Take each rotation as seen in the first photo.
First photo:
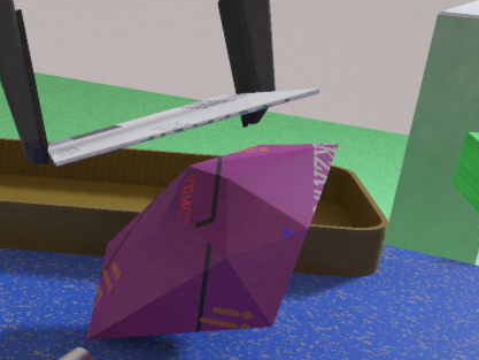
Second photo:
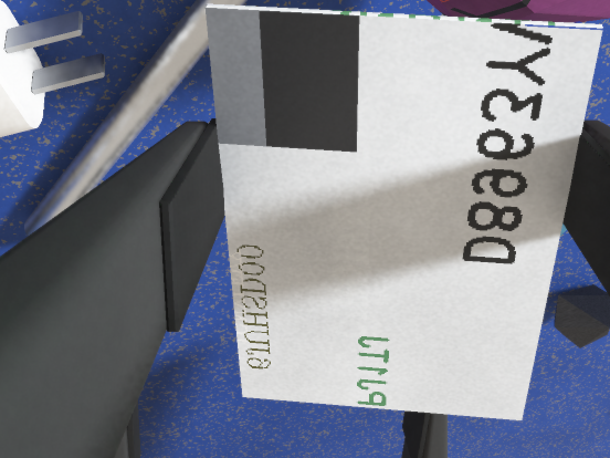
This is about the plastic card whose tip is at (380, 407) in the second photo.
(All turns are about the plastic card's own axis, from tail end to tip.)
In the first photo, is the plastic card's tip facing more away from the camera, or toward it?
toward
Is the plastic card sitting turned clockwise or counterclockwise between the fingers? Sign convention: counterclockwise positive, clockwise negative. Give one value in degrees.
4.9
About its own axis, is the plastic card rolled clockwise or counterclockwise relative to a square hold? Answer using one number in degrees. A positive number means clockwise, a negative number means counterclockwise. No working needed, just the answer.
-4.9
